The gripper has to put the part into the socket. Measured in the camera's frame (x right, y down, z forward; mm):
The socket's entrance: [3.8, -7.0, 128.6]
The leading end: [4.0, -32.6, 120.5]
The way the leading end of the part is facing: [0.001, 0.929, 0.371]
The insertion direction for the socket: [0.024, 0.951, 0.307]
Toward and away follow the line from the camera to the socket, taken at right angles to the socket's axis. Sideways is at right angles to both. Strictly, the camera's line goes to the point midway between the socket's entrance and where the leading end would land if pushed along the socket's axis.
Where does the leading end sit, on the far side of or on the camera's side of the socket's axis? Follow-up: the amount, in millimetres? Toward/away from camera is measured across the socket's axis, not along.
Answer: 0.2 mm to the far side
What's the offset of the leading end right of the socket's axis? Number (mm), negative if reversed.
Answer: 0.8
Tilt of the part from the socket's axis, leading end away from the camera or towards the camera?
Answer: Away
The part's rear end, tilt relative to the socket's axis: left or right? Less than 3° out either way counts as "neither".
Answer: neither
